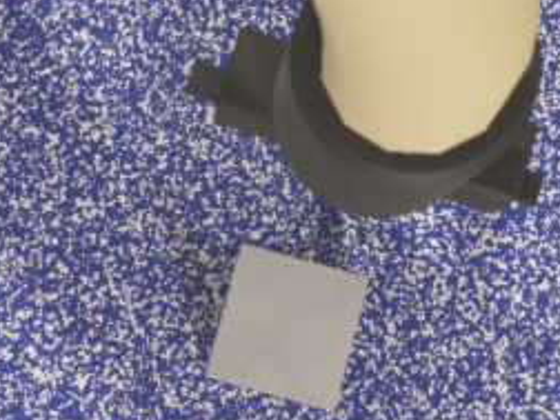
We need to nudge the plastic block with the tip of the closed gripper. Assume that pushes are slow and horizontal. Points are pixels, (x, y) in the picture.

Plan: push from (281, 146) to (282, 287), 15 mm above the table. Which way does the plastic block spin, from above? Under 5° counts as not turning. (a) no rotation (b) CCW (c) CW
a
